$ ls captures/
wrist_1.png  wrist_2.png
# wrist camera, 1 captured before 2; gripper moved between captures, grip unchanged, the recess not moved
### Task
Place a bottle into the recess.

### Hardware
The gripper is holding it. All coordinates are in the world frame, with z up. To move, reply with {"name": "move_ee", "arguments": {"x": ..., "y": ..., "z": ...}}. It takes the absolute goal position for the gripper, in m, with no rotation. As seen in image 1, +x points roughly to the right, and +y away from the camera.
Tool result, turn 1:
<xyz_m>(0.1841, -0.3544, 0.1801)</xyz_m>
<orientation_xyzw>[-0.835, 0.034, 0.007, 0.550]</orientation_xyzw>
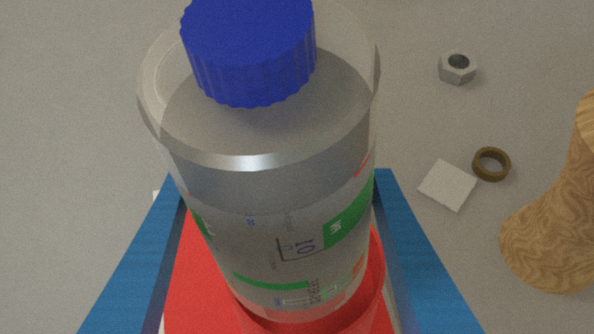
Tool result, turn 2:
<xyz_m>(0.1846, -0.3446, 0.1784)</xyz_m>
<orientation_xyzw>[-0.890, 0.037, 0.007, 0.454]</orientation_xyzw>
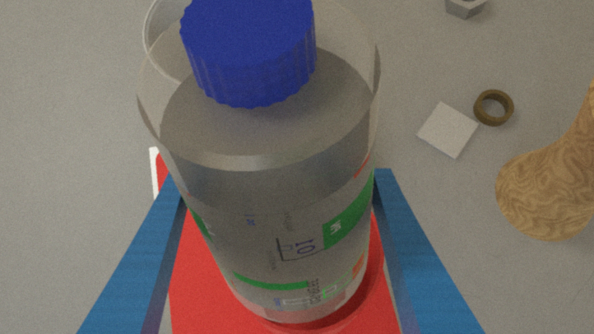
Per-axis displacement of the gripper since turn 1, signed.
(0.0005, 0.0098, -0.0017)
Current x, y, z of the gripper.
(0.1846, -0.3446, 0.1784)
